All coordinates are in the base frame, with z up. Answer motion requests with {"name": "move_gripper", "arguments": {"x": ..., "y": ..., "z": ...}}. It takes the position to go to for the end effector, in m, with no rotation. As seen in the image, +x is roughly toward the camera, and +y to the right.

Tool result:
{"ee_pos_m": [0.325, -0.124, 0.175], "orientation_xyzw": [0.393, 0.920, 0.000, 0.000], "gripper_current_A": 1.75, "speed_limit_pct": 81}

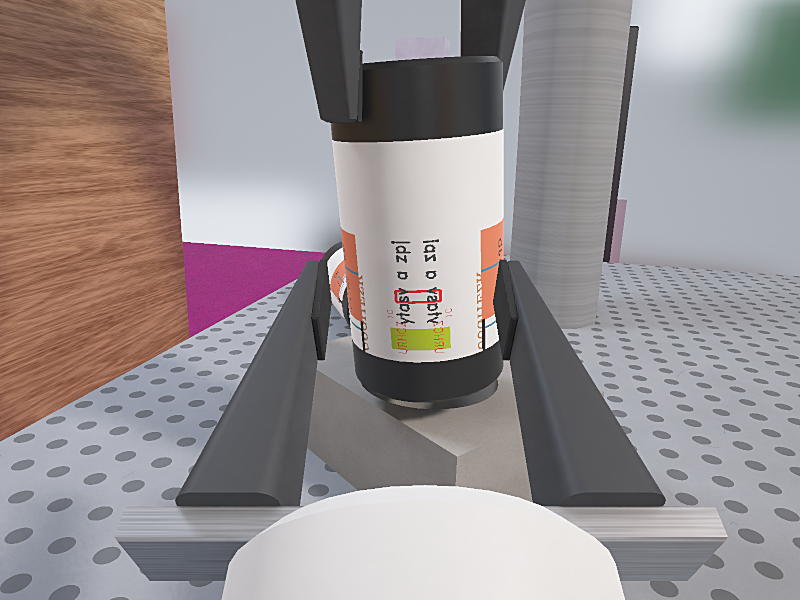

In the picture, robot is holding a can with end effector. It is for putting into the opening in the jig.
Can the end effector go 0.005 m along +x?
{"name": "move_gripper", "arguments": {"x": 0.330, "y": -0.124, "z": 0.175}}
